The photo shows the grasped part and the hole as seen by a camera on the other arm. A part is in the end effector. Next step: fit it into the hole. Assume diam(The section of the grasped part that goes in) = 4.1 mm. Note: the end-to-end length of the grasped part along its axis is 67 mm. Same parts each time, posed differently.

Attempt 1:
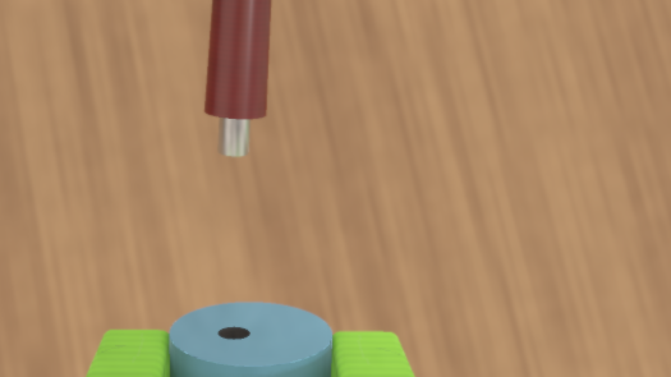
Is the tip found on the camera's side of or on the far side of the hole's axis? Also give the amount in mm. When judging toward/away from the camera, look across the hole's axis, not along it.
4 mm to the camera's side
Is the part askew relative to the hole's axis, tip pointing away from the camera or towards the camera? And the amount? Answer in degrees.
0.1° towards
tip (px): [233, 152]

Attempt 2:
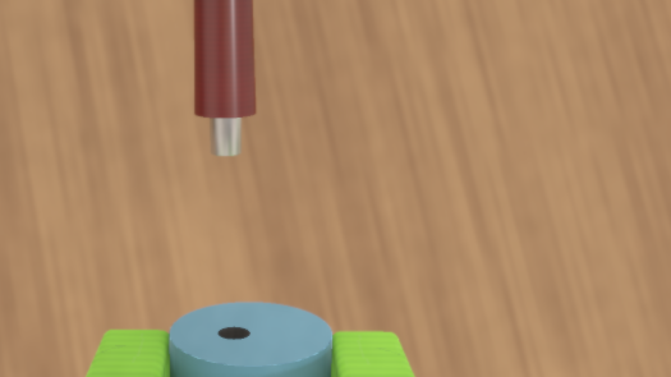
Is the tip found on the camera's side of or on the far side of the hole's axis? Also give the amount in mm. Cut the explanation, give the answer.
3 mm to the camera's side
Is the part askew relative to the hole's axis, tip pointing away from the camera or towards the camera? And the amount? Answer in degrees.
1.4° towards
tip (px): [225, 153]

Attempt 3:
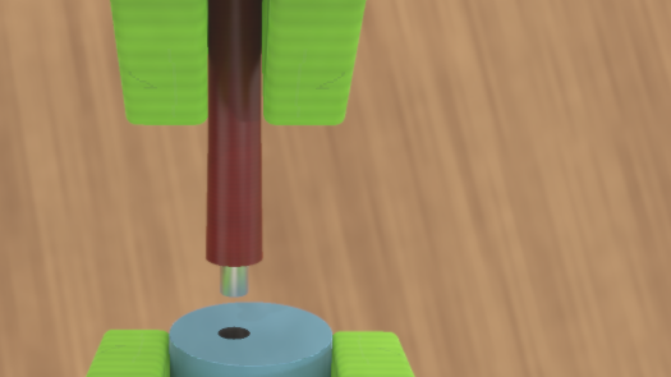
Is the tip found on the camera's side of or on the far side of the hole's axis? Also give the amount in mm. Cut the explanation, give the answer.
0 mm
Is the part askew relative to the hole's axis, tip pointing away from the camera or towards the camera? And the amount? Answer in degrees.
0.0°
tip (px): [234, 292]

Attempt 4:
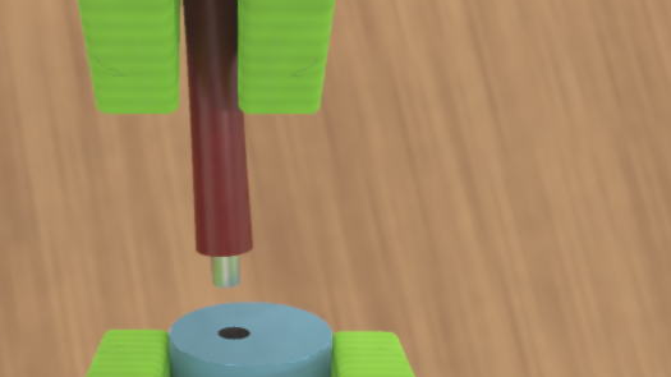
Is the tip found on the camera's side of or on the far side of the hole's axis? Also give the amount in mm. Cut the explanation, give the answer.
0 mm
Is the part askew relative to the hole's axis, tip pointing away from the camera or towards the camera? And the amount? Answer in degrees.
0.0°
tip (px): [226, 282]

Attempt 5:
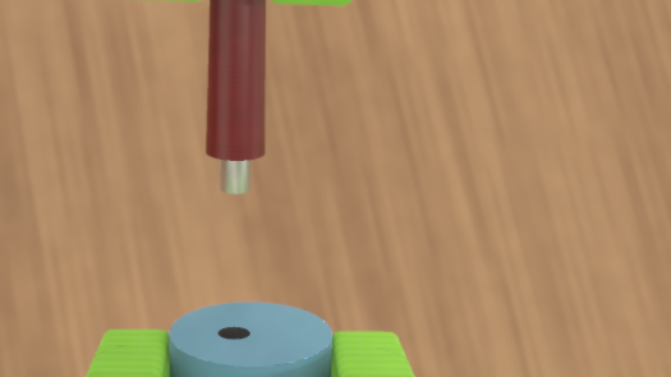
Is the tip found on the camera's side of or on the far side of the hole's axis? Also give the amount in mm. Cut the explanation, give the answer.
0 mm
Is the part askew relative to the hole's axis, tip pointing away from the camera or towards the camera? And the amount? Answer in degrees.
2.9° away
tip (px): [234, 189]

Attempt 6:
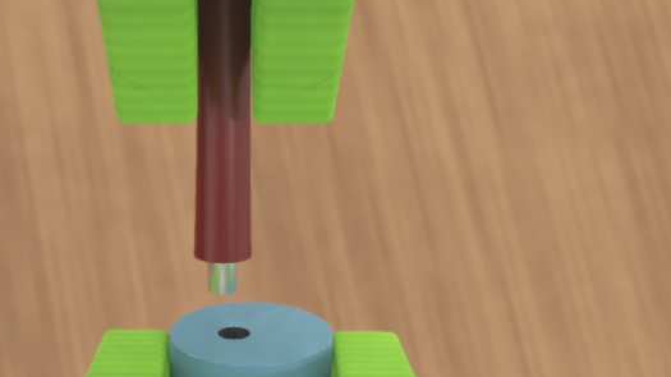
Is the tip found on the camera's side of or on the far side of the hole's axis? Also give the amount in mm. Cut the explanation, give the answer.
0 mm
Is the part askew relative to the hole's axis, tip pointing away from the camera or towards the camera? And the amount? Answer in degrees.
1.9° towards
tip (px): [222, 290]

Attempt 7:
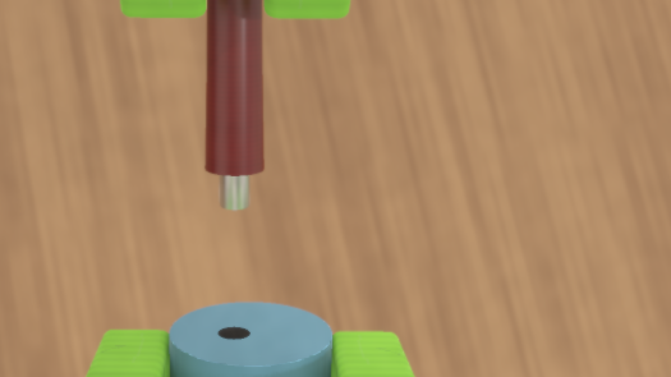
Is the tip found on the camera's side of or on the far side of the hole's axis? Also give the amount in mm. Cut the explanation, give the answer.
0 mm
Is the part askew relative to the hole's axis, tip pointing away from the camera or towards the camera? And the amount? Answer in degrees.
0.0°
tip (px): [234, 205]
